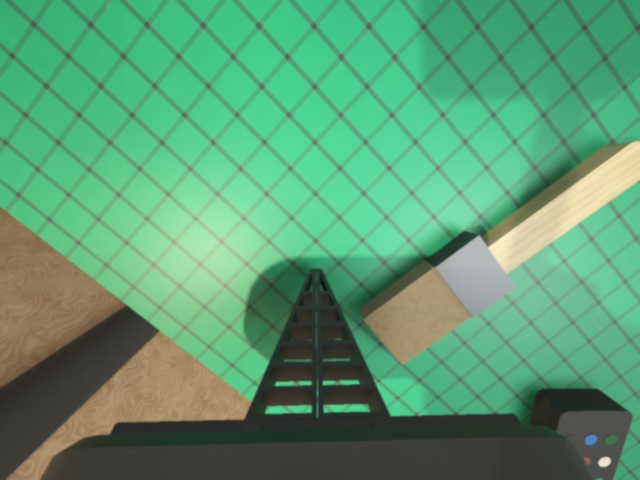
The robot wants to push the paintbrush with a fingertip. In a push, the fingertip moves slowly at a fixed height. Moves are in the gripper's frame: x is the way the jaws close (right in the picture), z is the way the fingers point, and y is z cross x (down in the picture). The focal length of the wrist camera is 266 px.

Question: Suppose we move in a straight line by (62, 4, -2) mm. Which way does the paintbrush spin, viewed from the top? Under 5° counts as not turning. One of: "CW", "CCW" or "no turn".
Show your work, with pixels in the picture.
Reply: The push goes from (316, 273) to (432, 281).
In the picture, it goes mostly right.
The center of mass is at (483, 262).
The push's line passes below the center of mass.
Pushing right, below the center of mass, turns it counterclockwise.
Answer: CCW
